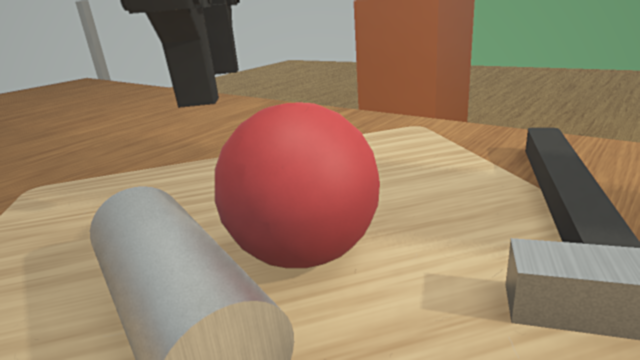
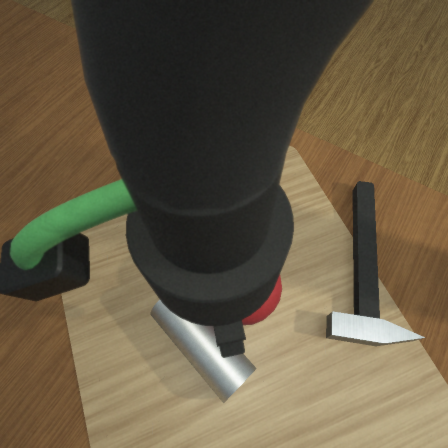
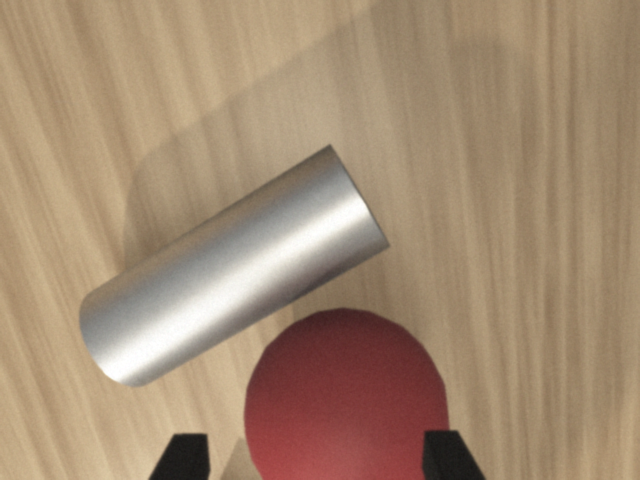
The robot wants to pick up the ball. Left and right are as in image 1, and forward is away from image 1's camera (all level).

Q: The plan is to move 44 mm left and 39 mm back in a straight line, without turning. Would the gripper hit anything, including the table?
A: No
